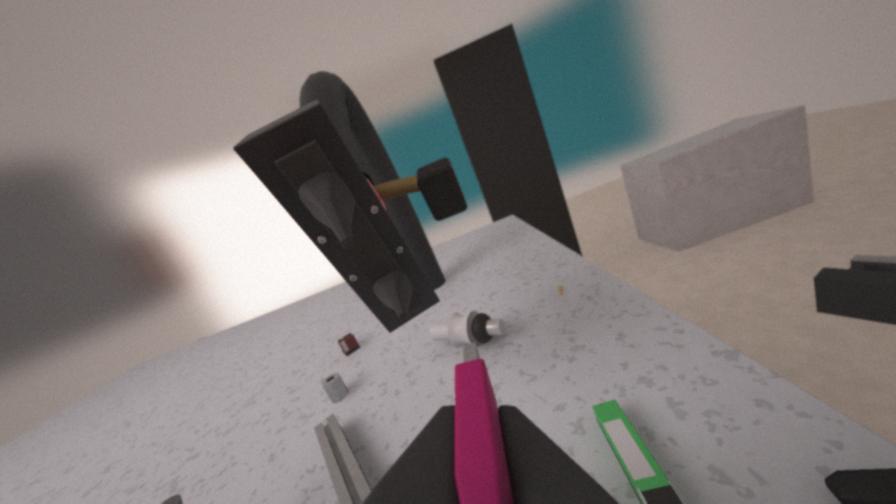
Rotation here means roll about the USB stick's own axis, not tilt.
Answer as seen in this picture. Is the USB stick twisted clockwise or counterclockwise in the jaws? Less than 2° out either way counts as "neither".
Counterclockwise
